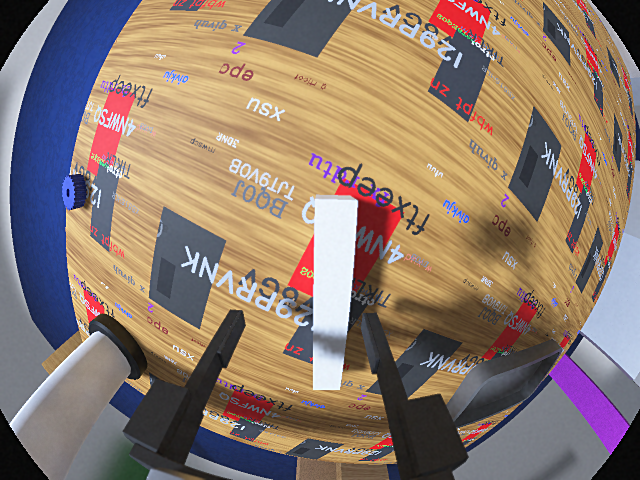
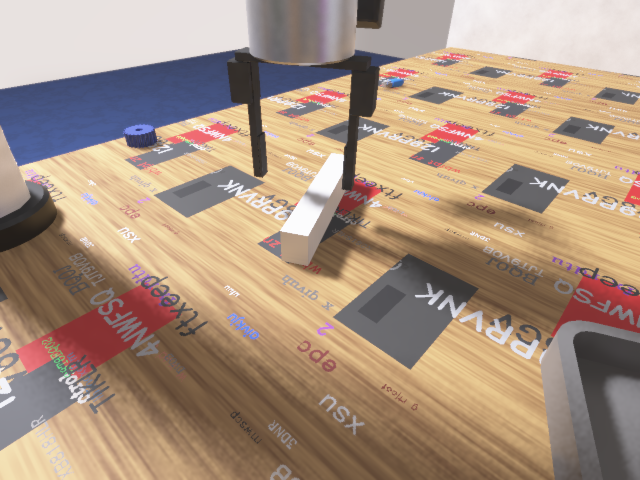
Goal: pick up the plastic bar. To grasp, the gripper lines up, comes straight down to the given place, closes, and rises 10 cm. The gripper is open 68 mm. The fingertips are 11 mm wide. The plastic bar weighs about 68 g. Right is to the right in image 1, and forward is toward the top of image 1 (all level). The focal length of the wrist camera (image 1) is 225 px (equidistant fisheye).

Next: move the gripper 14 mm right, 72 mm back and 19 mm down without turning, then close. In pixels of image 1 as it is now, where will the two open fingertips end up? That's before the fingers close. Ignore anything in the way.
(283, 374) and (366, 373)

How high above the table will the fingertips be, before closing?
10 mm

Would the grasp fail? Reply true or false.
false
